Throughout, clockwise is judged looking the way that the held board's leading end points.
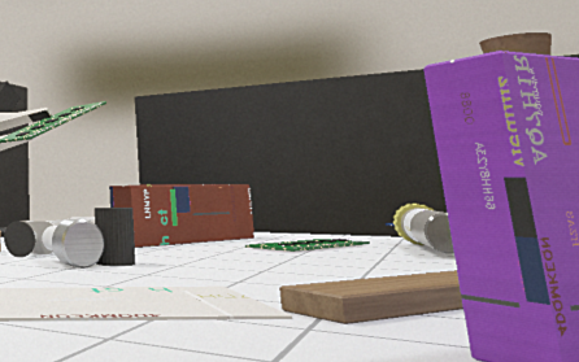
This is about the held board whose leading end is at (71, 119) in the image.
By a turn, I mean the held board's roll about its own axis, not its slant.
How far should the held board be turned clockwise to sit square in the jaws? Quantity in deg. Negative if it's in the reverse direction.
24
